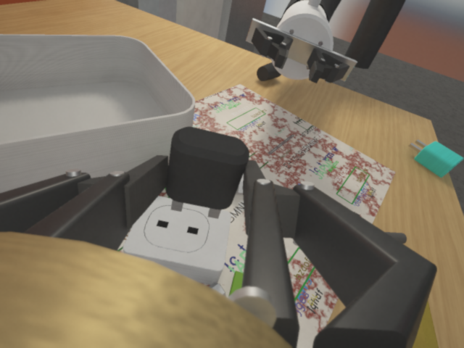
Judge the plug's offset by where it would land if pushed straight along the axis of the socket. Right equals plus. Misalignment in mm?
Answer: 9.8 mm
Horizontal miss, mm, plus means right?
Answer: 9.8 mm
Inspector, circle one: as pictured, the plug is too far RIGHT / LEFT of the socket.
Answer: Right
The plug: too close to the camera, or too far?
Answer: Too close
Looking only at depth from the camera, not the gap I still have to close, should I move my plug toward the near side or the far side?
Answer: Toward the far side.
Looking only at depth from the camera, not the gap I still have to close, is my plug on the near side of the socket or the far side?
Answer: It's on the near side.
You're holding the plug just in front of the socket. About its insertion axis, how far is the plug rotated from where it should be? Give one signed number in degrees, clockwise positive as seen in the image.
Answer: -3.7°
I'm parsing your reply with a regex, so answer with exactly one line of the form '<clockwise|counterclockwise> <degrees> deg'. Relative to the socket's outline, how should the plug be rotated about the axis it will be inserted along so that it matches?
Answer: clockwise 3.7 deg
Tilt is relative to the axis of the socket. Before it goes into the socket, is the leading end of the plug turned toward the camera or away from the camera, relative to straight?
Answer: toward
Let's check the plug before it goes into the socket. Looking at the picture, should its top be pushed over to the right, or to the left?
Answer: Left
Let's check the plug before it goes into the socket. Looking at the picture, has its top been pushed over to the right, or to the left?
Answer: Right
